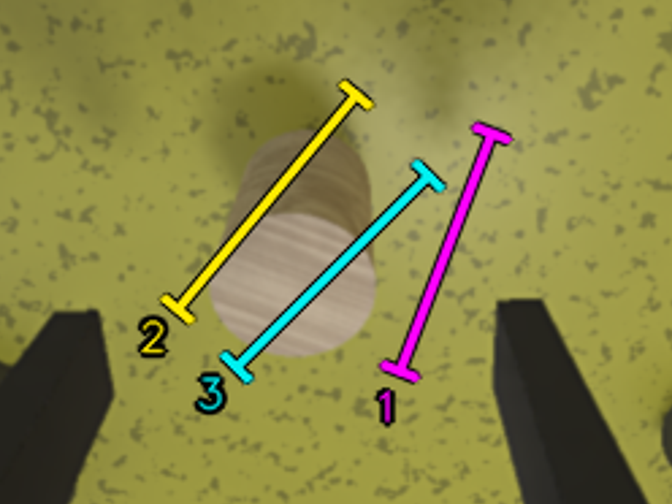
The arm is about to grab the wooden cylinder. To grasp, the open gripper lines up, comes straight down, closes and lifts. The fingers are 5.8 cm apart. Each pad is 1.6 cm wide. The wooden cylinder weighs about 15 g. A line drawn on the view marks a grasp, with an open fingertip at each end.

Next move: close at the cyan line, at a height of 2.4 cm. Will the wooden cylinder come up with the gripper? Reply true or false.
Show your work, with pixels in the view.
Open fingertips: (236, 367) and (428, 176)
Way in: clear.
The fingers overlap it by 1.5 cm from their tips.
Width at the pads: 2.8 cm
Once gripped, the pads press on it about 5° from head-on.
Weight: about 15 g
Center of mass: (300, 232), 0.9 cm horizontally from the middle of where it's gripped
The pads can hold that.
Answer: true
